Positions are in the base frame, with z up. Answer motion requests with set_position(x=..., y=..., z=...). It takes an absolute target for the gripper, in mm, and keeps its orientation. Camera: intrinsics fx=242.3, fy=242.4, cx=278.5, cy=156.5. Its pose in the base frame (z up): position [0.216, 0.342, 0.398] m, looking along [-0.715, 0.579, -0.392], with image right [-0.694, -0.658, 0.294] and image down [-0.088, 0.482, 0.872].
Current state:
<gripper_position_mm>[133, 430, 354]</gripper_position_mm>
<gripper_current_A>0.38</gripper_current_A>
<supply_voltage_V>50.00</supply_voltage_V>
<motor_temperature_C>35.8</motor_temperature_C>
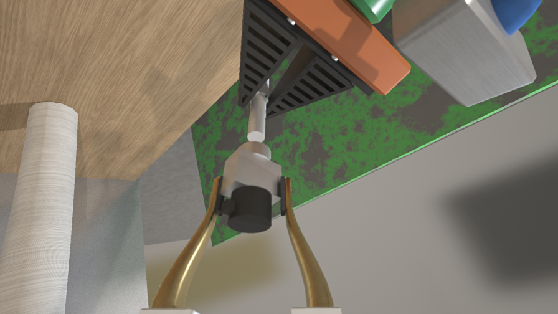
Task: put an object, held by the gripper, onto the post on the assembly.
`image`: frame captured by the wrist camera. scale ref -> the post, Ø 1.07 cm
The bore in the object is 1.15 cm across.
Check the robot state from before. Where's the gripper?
[133, 430, 354]

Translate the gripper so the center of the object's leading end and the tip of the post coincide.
set_position(x=125, y=433, z=341)
